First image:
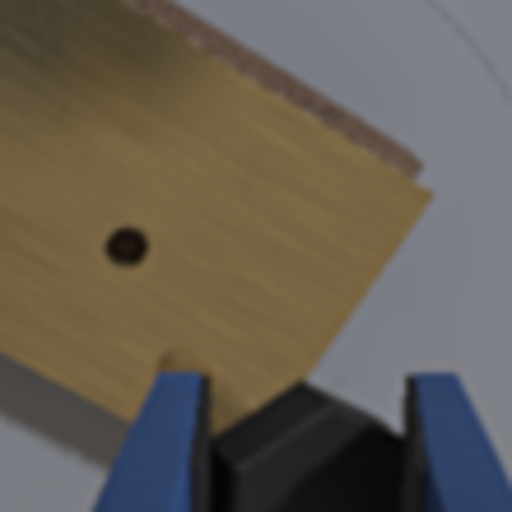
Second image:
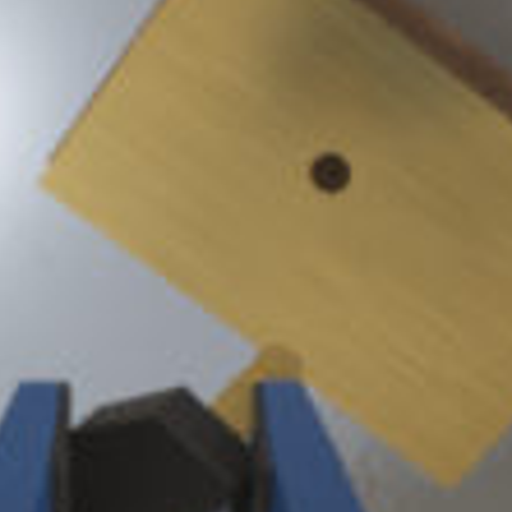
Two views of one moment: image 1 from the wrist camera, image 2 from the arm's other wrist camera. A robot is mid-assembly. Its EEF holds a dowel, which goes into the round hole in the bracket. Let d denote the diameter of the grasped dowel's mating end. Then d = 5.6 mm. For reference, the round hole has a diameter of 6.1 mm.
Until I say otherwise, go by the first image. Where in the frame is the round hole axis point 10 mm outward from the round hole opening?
(135, 273)

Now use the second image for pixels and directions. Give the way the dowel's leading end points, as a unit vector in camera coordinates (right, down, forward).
[0.49, -0.31, 0.82]

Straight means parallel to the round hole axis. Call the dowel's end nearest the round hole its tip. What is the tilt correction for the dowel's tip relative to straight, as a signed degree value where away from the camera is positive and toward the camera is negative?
+4.1°

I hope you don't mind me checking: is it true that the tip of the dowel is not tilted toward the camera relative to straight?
No

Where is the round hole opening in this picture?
(330, 173)

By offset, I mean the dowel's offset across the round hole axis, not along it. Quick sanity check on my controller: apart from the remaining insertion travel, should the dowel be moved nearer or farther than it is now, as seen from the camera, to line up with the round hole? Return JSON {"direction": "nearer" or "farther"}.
{"direction": "nearer"}

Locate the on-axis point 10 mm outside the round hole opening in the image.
(323, 194)

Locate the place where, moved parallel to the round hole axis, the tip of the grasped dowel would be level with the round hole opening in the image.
(330, 213)

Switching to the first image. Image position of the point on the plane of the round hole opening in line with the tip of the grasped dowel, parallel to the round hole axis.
(123, 206)

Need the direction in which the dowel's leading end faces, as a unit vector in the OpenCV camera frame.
[-0.38, -0.29, 0.88]

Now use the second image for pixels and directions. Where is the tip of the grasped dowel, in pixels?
(279, 368)

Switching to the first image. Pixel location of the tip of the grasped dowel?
(180, 369)

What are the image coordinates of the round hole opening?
(126, 247)

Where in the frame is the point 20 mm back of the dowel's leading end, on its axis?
(257, 445)

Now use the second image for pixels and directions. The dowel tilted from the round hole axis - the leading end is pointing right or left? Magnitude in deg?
13.1 degrees right

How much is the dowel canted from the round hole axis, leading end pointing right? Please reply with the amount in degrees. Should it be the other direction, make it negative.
13.1

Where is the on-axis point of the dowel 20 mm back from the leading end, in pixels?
(206, 443)

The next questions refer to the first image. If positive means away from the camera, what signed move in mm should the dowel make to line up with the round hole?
+6 mm

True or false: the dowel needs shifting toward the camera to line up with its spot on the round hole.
False
